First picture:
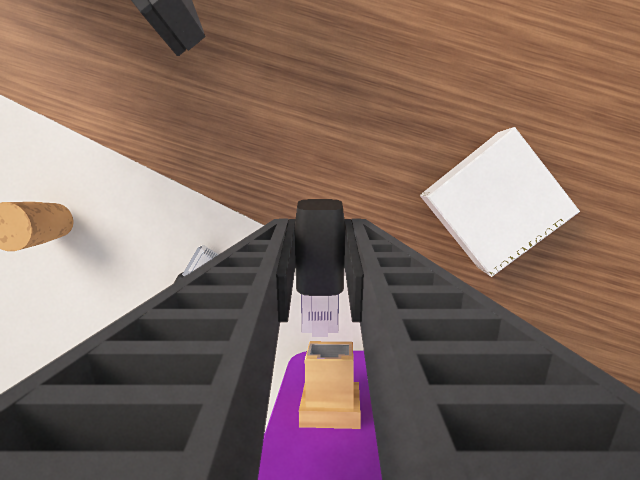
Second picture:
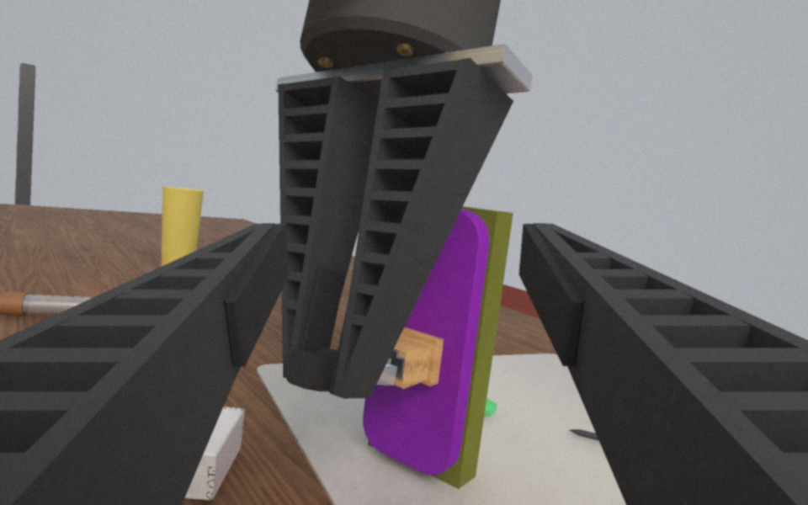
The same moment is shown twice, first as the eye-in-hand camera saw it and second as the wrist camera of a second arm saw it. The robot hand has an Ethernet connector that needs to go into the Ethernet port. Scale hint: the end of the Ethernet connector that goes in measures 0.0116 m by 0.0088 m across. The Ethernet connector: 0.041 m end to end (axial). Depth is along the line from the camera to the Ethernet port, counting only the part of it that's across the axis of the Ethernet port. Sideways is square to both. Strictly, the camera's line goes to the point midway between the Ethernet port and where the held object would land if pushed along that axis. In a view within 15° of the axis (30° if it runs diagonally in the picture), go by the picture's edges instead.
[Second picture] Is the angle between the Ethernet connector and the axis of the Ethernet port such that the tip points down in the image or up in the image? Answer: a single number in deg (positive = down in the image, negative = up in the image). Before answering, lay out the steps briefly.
Tip at (383, 372)
30 mm back along its center line: (327, 369)
If it were straight, that would be at (325, 390)
The difference has a component of 19.7 px up in the image
At about 3.15 px/mm, that's 19.7 / 3.15 = 6.3 mm
Its rear end leans asin(6.3 / 30) = 12° that way, so its tip points down in the image
Final answer: 12

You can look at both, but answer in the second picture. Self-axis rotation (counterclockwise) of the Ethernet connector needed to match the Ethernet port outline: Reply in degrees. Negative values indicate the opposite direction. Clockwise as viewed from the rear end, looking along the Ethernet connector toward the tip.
-4

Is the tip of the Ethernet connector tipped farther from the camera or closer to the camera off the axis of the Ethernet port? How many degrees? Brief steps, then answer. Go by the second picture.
Tip at (383, 372)
30 mm back along its center line: (327, 369)
If it were straight, that would be at (325, 390)
The difference has a component of 5.3 px closer to the camera
At about 2.18 px/mm, that's 5.3 / 2.18 = 2.4 mm
Its rear end leans asin(2.4 / 30) = 5° that way, so its tip points farther from the camera
Final answer: 5° farther

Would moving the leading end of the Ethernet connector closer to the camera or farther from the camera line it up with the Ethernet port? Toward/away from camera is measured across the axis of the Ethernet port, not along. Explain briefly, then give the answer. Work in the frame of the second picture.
The second picture: tip at (383, 372), Ethernet port at (389, 364)
The first picture: tip at (319, 327), Ethernet port at (330, 349)
Let g be the gap along the axis, d the offset away from the second picture's camera, and s the offset downward in the second picture
s ≈ 2.0 mm
In the second picture it looks 2.7 mm out along the axis: 0.64 g + 0.77 d - 0.01 s = 2.7
In the first picture it looks 6.9 mm out along the axis: 0.91 g + 0.18 d + 0.36 s = 6.9
Solving: g = 7.3 mm, d = -2.5 mm
Final answer: Farther

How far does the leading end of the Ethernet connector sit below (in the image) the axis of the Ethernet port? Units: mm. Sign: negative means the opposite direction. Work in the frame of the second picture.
2.0

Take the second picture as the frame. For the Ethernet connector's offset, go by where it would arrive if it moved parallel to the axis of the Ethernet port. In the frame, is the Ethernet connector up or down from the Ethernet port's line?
It's down from the line in the frame.
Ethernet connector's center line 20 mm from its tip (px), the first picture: (319, 271)
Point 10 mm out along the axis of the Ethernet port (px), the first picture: (329, 320)
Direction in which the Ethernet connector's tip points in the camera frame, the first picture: [0.00, 0.93, 0.37]
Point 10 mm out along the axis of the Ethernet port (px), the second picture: (372, 369)
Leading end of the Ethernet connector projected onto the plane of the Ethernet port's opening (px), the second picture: (395, 368)
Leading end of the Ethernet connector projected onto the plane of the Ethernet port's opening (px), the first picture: (320, 349)

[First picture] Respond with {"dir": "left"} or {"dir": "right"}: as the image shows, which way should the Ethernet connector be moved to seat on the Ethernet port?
{"dir": "right"}
